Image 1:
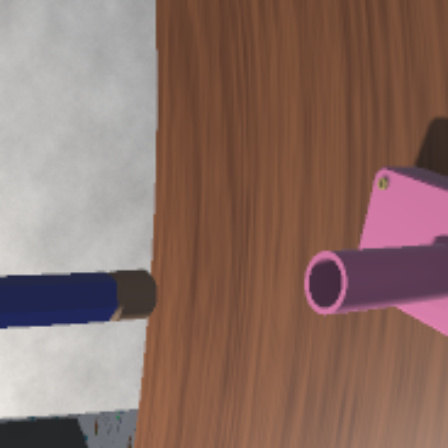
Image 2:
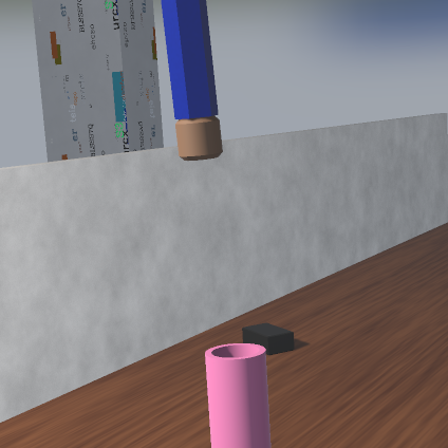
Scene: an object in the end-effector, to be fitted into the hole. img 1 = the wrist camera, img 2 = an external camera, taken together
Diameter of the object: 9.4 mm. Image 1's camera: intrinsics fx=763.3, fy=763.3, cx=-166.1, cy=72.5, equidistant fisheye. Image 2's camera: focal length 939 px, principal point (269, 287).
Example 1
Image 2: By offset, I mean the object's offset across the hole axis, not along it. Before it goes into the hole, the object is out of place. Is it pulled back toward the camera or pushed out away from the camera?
Pushed out
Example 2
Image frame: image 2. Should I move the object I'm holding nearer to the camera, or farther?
I should move it nearer.
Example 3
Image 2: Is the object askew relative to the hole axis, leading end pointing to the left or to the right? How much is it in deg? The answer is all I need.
right, 2.6 deg
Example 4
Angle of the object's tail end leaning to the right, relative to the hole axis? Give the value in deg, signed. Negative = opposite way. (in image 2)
-2.6
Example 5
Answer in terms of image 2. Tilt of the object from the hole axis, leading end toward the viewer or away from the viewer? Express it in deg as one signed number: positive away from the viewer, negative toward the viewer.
1.2
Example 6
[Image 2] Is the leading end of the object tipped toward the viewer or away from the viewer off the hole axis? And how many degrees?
away, 1.2 deg
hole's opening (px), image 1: (325, 282)
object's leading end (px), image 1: (148, 293)
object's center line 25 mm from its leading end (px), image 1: (25, 301)
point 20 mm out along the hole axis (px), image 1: (254, 287)
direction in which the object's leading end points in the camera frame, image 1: [0.99, 0.04, 0.10]
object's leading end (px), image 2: (201, 158)
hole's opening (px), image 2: (235, 351)
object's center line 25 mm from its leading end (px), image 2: (187, 37)
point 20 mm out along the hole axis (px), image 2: (229, 261)
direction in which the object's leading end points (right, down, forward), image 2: [0.10, 0.97, 0.22]
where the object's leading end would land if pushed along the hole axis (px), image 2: (214, 350)
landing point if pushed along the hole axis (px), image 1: (309, 284)
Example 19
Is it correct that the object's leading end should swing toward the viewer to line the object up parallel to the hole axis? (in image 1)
no
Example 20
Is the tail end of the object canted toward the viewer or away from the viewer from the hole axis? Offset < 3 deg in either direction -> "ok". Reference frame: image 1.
ok
